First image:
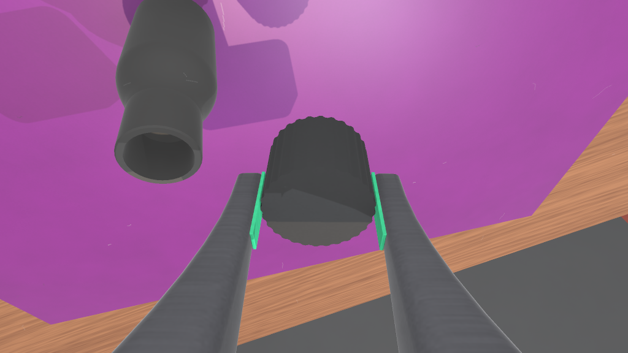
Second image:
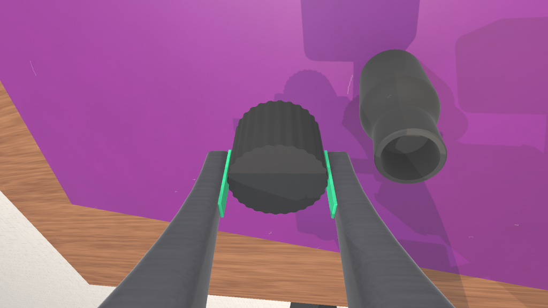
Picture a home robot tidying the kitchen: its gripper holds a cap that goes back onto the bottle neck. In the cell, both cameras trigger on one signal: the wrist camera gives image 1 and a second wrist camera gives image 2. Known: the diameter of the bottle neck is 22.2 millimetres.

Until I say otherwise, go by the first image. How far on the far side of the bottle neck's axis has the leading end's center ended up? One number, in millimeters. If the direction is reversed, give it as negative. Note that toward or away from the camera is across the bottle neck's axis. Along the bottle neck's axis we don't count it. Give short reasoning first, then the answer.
The first image: leading end at x=318, y=157, bottle neck at x=160, y=158
The second image: leading end at x=277, y=136, bottle neck at x=409, y=158
Let g be the gap along the axis, d the offset away from the first image's camera, and s the offset to the right in the first image
s ≈ 44.1 mm
In the first image it looks -5.9 mm out along the axis: 0.69 g + 0.68 d - 0.23 s = -5.9
In the second image it looks -15.6 mm out along the axis: 0.57 g - 0.72 d - 0.4 s = -15.6
Solving: g = 5.0 mm, d = 1.1 mm
Answer: 1.1

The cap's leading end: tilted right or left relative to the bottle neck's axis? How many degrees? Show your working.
Leading end at x=318, y=157
20 mm back along its center line: x=318, y=206
If it were straight, that would be at x=335, y=211
The difference has a component of 18.3 px left
At about 3.82 px/mm, that's 18.3 / 3.82 = 4.8 mm
Its back end leans asin(4.8 / 20) = 14° that way, so its leading end points right
Answer: 14° right

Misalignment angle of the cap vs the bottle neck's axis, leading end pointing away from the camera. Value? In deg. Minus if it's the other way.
6

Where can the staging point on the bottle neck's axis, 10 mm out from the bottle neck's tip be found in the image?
x=156, y=184

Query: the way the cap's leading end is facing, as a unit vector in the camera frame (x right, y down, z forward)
[0.01, -0.66, 0.75]

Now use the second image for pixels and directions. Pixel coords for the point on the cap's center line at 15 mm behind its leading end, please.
x=277, y=167

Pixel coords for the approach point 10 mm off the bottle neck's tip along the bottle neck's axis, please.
x=413, y=176

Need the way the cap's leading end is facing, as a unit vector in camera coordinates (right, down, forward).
[0.01, -0.66, 0.75]

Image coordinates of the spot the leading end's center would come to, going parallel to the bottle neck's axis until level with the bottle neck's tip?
x=281, y=130

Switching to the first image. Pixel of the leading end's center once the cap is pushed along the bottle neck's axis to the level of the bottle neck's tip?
x=314, y=146

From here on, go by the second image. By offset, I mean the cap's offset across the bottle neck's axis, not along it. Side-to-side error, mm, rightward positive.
-43.6 mm

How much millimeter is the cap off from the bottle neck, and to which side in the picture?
43.6 mm to the left
